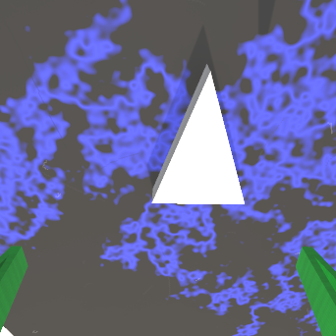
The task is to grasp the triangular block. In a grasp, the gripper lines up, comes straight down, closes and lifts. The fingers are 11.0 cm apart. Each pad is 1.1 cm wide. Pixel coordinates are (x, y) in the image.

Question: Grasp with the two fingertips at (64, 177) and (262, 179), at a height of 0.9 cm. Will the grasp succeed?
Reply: Yes.
